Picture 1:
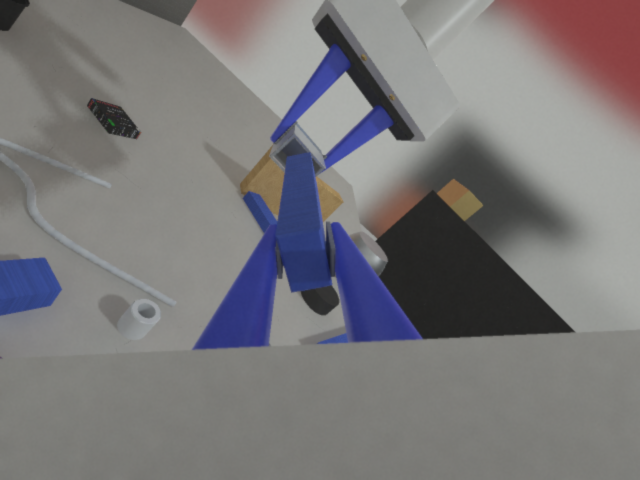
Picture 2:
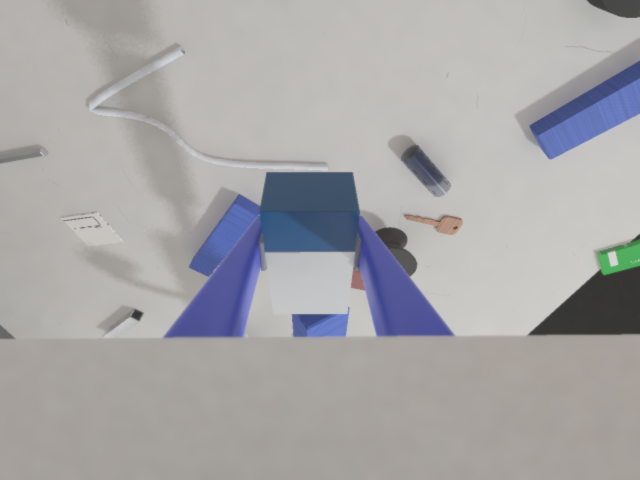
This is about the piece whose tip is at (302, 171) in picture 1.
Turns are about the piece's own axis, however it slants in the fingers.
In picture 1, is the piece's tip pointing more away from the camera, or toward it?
away
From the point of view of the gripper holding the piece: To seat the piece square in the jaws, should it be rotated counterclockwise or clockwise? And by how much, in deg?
clockwise, 9.8°
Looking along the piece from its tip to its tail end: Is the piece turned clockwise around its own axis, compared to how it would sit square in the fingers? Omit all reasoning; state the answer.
yes
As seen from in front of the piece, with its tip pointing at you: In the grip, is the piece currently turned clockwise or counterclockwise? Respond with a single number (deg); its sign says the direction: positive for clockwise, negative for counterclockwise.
9.8
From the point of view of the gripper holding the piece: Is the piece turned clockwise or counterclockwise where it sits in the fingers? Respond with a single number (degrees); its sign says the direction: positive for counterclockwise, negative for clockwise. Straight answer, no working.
9.8
